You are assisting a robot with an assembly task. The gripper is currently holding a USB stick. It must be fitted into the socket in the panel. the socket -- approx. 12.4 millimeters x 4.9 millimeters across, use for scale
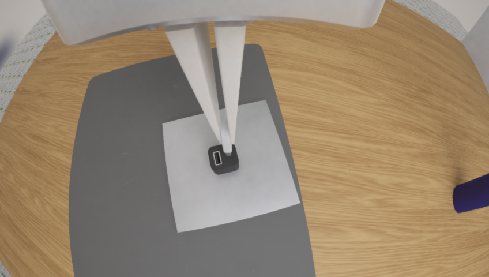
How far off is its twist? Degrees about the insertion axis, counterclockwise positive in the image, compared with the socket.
-14
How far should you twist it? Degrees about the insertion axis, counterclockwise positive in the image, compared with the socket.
+14
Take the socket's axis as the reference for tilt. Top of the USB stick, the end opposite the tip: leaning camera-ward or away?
Away
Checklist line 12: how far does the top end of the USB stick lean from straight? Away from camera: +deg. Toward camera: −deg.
6°
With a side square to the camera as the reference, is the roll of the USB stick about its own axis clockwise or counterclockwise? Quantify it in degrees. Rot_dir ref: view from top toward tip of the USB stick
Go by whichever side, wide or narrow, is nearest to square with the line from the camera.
clockwise, 10°
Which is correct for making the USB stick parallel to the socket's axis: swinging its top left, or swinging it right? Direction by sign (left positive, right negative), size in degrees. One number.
2
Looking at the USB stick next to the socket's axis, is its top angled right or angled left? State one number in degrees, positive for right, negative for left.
2
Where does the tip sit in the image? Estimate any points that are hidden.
(228, 150)
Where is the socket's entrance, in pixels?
(217, 158)
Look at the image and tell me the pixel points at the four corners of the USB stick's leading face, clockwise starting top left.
(226, 144), (231, 144), (231, 156), (226, 155)
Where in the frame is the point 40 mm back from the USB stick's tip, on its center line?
(225, 128)
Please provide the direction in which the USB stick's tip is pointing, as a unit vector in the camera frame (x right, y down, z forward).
[0.00, 0.49, 0.87]
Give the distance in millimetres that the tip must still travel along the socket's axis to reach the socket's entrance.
Can't tell exactly at this size: probably 0 to 19 mm. A closer look would help.
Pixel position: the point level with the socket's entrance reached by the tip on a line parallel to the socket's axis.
(229, 152)
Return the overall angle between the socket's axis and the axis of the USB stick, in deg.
6°
